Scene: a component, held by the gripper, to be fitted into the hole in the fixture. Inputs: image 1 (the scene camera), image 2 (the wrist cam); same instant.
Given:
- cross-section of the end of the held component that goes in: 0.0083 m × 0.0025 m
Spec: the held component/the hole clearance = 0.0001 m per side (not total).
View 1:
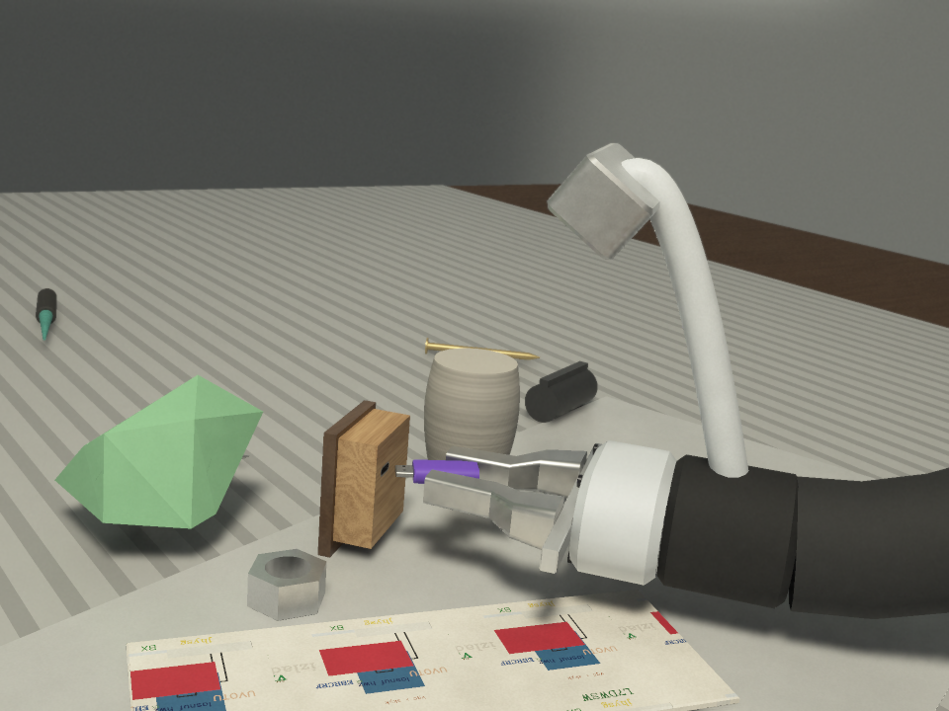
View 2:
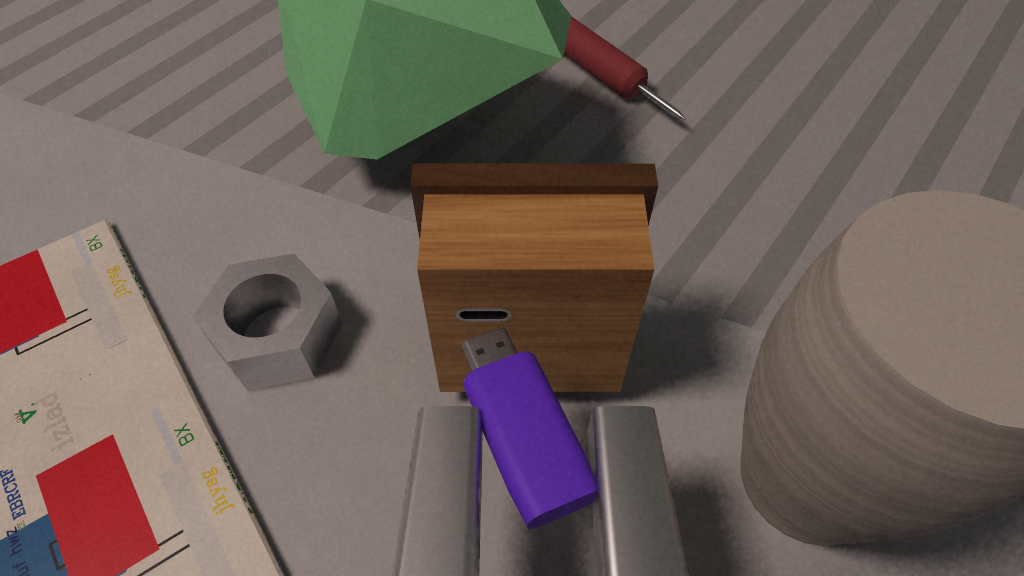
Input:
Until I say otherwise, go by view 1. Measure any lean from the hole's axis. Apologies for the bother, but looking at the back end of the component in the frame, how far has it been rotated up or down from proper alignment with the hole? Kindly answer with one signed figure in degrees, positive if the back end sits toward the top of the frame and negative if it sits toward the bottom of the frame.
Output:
+9°
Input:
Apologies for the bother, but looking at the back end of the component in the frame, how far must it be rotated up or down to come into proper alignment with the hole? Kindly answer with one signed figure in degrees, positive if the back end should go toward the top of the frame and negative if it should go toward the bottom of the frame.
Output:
-9°
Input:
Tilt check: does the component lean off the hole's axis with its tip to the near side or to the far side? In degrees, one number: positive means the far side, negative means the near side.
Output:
-21
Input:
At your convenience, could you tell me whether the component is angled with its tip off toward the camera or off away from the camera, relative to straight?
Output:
Toward
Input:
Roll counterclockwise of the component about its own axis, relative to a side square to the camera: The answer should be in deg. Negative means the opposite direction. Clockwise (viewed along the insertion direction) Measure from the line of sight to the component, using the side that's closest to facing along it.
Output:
23
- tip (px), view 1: [395, 470]
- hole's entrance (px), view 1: [384, 469]
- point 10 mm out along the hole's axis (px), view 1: [408, 473]
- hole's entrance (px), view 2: [483, 314]
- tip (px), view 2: [483, 336]
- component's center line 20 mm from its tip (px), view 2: [529, 436]
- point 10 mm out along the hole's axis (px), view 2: [482, 364]
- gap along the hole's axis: 4 mm
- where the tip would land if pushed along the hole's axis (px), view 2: [483, 314]
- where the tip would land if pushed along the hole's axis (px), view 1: [384, 468]
